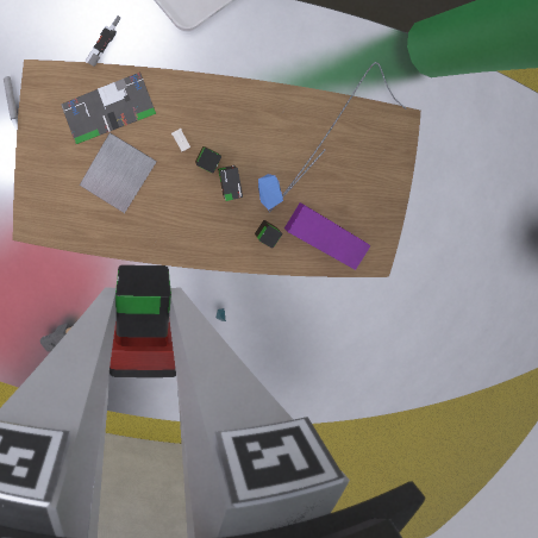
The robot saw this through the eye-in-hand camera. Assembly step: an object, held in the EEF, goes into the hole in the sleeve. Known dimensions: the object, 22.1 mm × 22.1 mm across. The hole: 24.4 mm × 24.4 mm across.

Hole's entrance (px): (143, 326)
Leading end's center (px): (142, 320)
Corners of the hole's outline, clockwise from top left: (121, 310), (166, 310), (169, 343), (118, 343)
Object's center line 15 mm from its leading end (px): (142, 296)
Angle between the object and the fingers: 74°
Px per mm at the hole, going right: 2.0
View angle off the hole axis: 44°
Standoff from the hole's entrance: 16.7 mm
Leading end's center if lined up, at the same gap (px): (144, 303)
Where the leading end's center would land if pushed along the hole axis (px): (141, 344)

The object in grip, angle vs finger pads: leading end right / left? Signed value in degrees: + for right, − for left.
-1

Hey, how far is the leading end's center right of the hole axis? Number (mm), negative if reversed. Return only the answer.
-1.0

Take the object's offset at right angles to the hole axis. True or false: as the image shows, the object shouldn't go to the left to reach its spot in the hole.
True

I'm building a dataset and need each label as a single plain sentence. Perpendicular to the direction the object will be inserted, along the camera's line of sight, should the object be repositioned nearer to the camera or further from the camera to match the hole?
It should be repositioned further from the camera.

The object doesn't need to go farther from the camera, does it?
Yes, it does.
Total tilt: 1°
